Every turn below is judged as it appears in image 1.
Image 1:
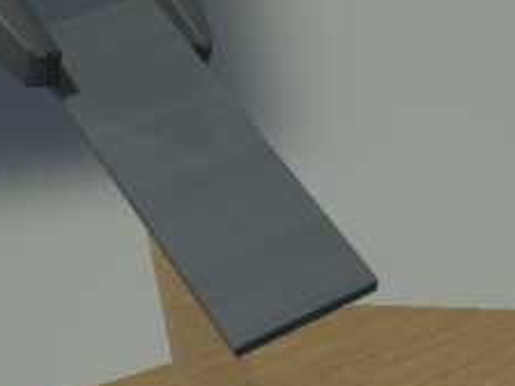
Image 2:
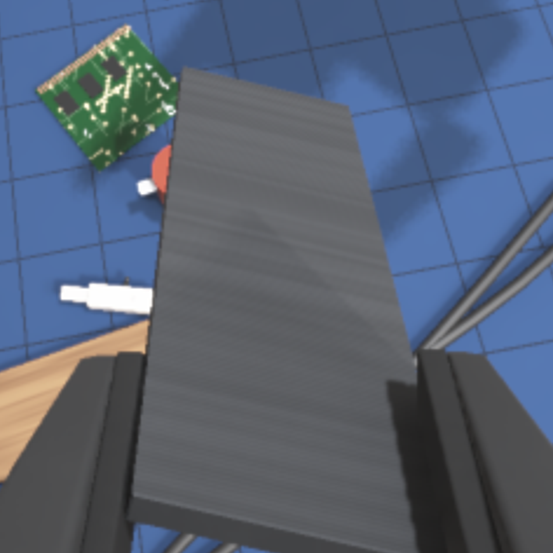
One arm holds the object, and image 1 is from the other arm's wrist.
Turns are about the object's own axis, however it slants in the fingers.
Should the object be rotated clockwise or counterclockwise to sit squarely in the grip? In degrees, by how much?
Clockwise, 17°
